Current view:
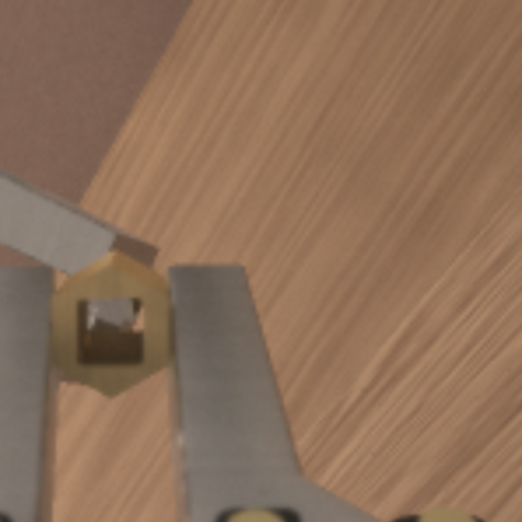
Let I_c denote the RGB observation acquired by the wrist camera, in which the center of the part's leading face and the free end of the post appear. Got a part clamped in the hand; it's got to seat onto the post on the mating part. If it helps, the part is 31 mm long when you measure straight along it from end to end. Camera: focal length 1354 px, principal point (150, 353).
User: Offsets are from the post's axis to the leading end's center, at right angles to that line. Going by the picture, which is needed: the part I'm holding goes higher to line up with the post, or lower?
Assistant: lower

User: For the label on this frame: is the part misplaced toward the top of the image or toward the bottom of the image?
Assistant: Top

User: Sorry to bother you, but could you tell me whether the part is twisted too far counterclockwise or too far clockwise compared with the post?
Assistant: Counterclockwise

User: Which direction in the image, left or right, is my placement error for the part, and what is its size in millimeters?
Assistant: Right, 1.7 mm
